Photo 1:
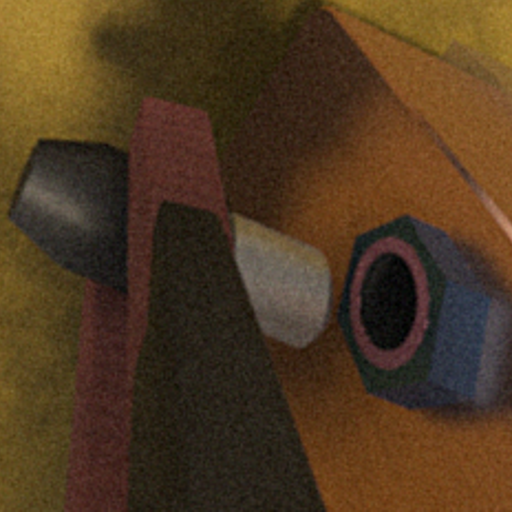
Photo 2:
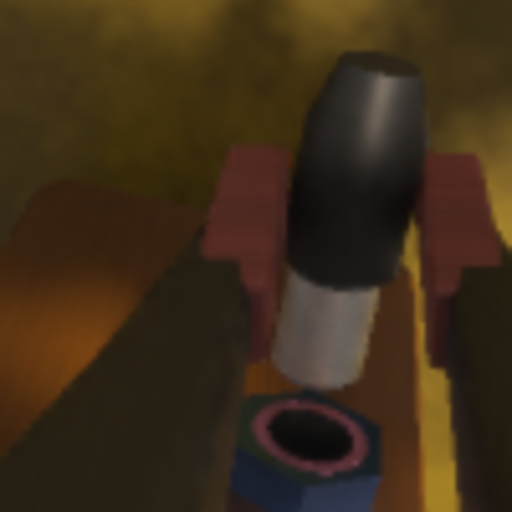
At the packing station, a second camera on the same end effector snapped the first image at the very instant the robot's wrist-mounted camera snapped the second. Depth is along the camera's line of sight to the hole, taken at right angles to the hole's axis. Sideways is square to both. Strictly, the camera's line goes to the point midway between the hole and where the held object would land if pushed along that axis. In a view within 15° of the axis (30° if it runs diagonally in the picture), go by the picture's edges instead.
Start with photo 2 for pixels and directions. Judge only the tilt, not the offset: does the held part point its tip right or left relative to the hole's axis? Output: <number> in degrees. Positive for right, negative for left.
3

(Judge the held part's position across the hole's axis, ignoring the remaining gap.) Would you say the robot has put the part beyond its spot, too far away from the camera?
No

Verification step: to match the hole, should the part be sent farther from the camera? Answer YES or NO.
YES

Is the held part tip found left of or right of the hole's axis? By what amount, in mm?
left, 1 mm

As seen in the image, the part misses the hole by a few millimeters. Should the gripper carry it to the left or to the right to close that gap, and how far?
To the right, 1 mm

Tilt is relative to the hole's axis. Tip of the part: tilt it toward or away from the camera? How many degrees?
Away, 4°

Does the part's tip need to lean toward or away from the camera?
It needs to lean away from the camera.
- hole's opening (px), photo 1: (387, 299)
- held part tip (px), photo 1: (316, 300)
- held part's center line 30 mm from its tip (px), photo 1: (70, 196)
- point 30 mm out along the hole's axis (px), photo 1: (161, 206)
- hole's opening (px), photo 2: (310, 435)
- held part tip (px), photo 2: (313, 374)
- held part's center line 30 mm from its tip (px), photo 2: (370, 115)
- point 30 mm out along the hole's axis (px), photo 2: (376, 205)
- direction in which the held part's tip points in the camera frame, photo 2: [-0.20, 0.95, 0.25]
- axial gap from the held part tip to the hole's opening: 10 mm
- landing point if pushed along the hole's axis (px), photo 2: (294, 444)
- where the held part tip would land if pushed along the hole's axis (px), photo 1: (388, 329)
